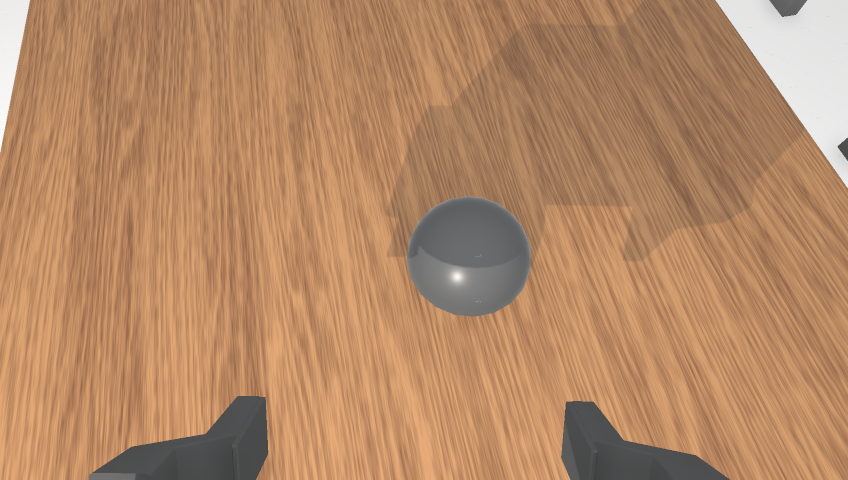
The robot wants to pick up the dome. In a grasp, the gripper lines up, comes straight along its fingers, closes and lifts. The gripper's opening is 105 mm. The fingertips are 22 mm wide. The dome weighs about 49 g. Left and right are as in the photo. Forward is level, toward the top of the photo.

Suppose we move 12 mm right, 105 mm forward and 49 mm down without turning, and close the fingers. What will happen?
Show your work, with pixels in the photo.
Open fingertips: [340, 231] and [537, 235]
Their height above the table: 16 mm
Way in: clear.
The fingers overlap it by 26 mm from their tips.
Width at the pads: 64 mm
Once gripped, the pads press on it about 15° from head-on.
Weight: about 49 g
Center of mass: [470, 247]
The pads can hold that.
Answer: It's held firmly, and lifts cleanly.
